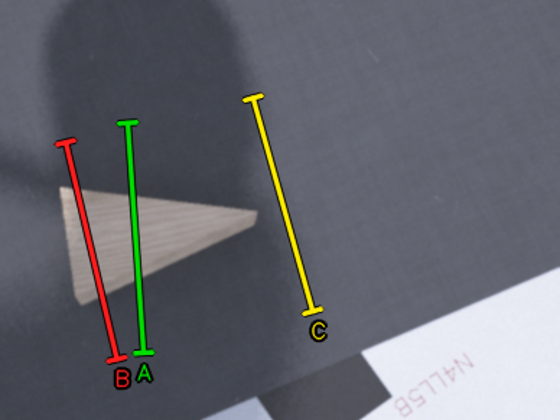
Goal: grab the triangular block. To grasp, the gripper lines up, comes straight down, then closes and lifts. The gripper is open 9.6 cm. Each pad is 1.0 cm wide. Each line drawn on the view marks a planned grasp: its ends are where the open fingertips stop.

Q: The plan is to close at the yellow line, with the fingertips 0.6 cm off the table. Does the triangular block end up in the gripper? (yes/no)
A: no
